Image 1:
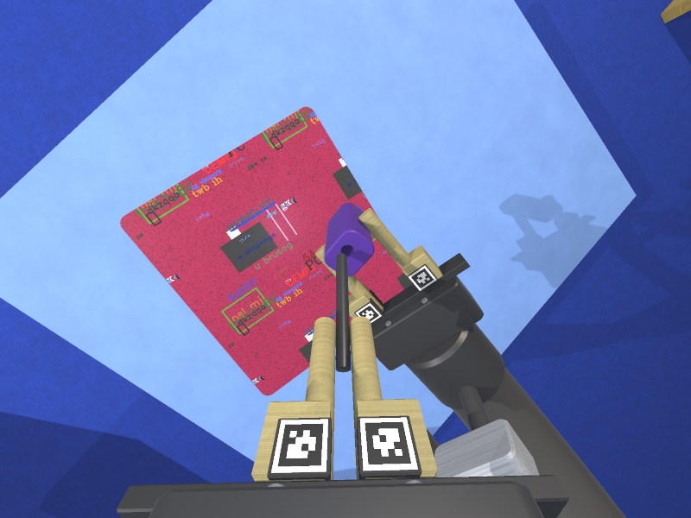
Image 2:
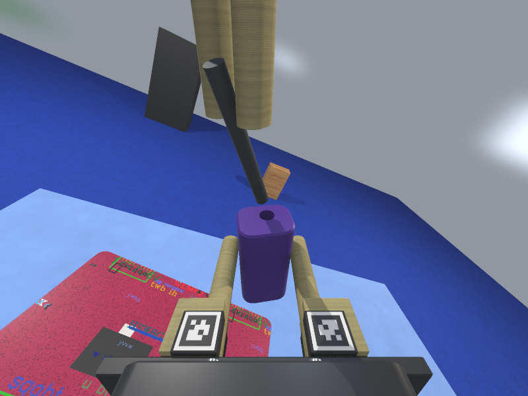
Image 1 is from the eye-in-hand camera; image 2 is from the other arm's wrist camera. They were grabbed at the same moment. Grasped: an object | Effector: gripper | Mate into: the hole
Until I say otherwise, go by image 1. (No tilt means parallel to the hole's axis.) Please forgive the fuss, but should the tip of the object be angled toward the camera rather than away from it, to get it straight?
No
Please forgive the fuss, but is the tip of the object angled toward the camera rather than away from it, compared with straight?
Yes
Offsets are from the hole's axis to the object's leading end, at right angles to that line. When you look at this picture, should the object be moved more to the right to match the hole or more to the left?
right
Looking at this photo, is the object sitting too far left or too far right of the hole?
It's sitting too far left.
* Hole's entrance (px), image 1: x=347, y=250
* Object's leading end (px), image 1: x=341, y=257
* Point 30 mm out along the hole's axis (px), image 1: x=348, y=273
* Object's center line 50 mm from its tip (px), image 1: x=342, y=328
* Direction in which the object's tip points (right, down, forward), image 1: [-0.02, -0.74, 0.67]
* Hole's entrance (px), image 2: x=266, y=215
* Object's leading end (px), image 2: x=262, y=199
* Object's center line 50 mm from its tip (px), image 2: x=234, y=122
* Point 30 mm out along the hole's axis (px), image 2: x=268, y=169
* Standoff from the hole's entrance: 10 mm
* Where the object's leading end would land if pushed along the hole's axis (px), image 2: x=261, y=212
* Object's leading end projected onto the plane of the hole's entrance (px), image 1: x=341, y=250
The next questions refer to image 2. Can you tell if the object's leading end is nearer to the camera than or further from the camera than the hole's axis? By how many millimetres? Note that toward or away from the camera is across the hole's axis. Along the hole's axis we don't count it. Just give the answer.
Further, 3 mm
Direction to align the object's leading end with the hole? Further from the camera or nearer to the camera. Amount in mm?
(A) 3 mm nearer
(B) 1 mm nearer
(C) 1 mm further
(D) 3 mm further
A
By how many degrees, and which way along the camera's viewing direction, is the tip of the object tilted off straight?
16° away from the camera
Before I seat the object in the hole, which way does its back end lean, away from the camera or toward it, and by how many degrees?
Toward the camera, by 16 degrees.
